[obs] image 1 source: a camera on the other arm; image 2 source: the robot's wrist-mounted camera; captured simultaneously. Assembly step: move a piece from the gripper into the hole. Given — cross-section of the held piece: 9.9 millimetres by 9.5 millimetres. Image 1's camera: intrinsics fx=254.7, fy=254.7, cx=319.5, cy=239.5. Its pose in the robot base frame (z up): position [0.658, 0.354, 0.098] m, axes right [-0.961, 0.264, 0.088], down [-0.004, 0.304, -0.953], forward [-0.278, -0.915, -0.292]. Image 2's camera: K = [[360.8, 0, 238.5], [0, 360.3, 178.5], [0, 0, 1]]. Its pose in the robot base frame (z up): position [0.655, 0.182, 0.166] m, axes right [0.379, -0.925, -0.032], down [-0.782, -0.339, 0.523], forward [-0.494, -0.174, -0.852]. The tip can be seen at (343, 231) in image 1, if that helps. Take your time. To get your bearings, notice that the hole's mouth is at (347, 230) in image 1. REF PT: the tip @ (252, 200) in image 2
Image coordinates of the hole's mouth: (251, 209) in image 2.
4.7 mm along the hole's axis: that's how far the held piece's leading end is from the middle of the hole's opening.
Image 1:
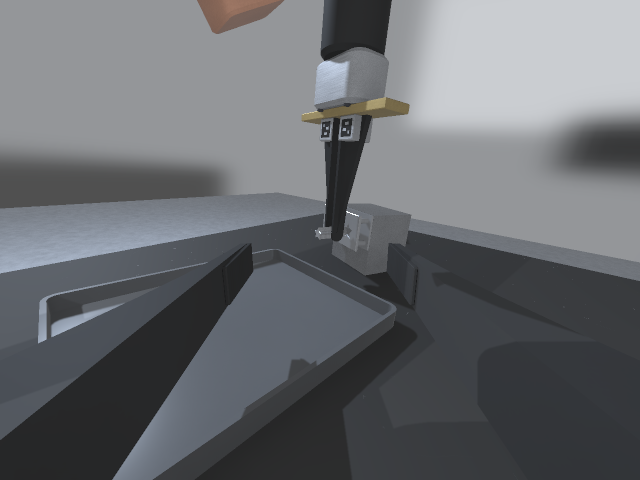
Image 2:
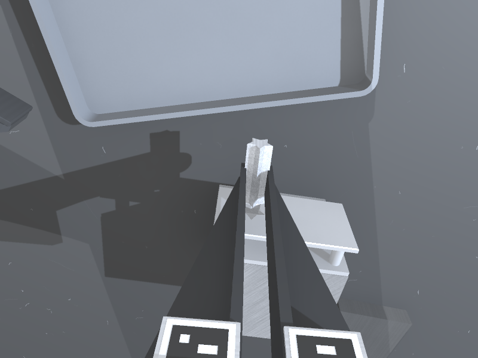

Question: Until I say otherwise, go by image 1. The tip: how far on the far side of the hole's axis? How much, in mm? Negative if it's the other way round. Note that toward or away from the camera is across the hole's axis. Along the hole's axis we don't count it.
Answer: 0
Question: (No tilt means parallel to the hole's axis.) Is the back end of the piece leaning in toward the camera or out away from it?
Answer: toward
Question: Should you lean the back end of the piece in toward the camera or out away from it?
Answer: away
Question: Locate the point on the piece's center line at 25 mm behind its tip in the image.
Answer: (320, 233)
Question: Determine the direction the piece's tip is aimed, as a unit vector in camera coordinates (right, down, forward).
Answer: [0.84, -0.09, 0.54]
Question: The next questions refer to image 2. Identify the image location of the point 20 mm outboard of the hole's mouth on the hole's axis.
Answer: (259, 170)
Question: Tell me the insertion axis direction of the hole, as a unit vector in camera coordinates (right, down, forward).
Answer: [-0.14, 0.84, 0.52]
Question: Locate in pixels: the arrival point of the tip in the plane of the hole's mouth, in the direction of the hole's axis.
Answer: (251, 209)
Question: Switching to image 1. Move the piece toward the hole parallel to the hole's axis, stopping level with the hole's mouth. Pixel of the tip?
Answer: (347, 230)
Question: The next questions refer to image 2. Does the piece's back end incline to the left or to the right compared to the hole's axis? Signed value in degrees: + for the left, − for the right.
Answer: 3
